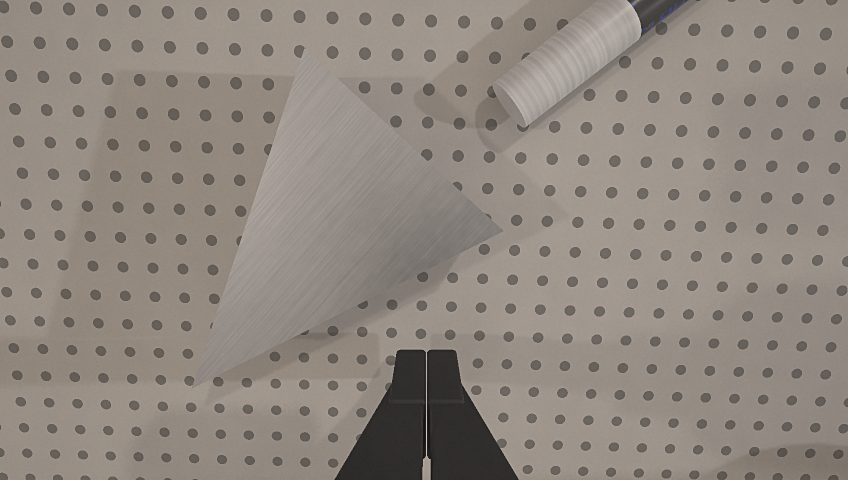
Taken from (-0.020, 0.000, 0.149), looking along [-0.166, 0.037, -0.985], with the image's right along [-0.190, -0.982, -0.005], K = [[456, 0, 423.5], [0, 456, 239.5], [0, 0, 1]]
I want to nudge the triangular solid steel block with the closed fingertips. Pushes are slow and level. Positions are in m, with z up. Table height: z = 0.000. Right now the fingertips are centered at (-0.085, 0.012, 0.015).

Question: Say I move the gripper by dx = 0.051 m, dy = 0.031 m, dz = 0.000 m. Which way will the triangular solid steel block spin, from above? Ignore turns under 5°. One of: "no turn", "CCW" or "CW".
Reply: CW

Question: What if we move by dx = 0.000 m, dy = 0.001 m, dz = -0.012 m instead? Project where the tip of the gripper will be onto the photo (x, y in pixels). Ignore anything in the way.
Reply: (423, 357)

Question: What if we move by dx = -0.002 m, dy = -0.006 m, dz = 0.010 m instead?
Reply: (448, 393)
